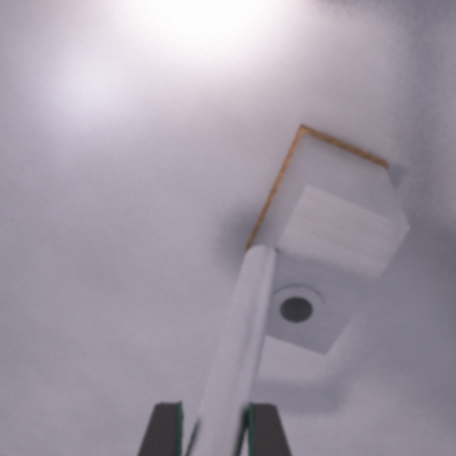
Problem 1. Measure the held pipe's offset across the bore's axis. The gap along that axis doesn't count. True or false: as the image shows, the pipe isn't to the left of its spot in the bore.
False
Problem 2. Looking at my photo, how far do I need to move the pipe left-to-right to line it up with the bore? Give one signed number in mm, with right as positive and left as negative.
+13.2 mm
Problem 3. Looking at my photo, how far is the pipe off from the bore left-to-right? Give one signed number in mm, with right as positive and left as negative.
-13.2 mm
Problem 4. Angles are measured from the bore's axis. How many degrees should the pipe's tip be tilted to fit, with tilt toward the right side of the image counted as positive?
-4°
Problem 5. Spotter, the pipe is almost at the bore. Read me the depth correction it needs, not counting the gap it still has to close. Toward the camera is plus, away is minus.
-21.4 mm
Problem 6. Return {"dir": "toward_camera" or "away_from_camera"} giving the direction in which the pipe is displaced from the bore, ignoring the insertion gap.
{"dir": "toward_camera"}
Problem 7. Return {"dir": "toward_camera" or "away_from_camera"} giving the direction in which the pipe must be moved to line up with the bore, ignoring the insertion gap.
{"dir": "away_from_camera"}
